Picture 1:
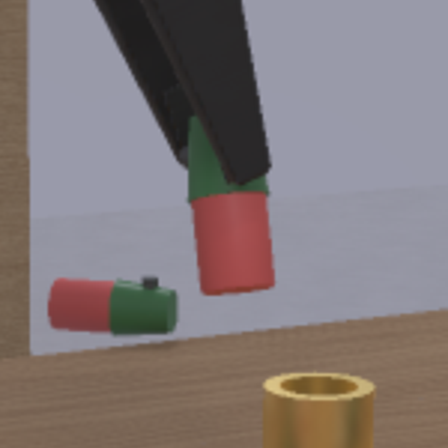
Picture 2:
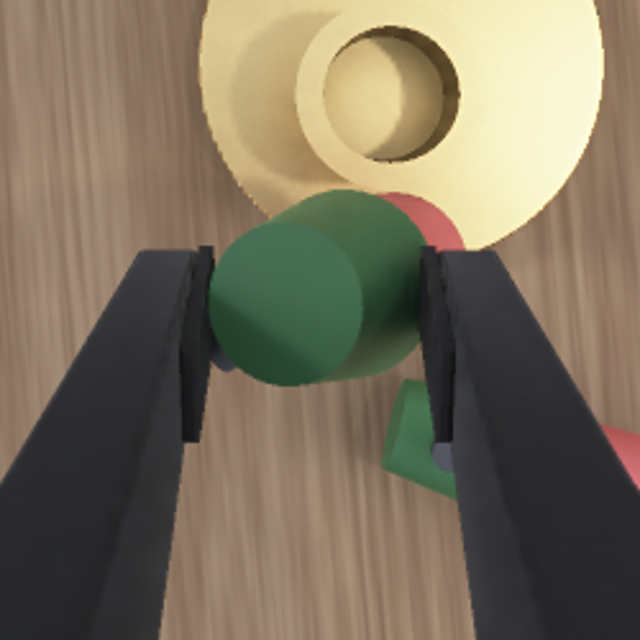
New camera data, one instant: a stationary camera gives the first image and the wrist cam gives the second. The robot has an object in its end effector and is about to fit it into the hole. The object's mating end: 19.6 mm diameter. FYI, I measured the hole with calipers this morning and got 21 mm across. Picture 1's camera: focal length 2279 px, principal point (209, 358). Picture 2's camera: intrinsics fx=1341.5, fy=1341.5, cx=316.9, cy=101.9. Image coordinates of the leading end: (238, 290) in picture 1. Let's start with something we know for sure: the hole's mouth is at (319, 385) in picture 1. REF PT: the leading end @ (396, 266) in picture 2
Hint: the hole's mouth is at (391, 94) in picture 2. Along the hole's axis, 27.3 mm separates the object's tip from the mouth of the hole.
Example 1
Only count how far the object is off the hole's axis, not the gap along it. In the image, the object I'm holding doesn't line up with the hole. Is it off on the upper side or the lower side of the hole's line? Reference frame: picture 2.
lower

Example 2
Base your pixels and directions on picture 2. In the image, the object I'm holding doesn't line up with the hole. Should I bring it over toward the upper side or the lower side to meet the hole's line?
upper
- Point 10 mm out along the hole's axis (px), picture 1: (319, 349)
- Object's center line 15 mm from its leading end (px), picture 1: (232, 233)
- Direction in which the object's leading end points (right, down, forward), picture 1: [0.10, 0.99, -0.06]
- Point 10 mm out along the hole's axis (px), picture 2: (396, 92)
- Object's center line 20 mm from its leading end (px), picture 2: (354, 280)
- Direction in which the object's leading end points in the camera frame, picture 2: [0.30, 0.03, 0.95]
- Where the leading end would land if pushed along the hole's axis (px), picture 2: (384, 247)
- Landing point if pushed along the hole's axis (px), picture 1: (236, 392)

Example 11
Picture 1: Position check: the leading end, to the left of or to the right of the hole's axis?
Left
